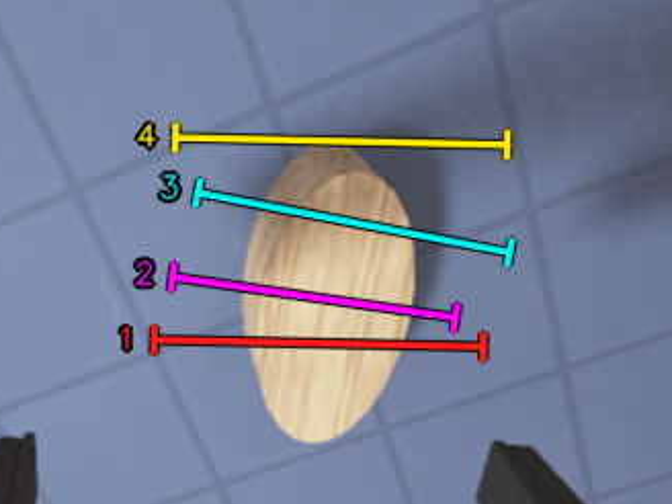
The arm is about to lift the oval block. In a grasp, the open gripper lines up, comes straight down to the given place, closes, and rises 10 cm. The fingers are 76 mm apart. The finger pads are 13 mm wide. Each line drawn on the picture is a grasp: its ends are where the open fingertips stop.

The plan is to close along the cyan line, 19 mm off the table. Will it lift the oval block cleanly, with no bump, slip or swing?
Yes.
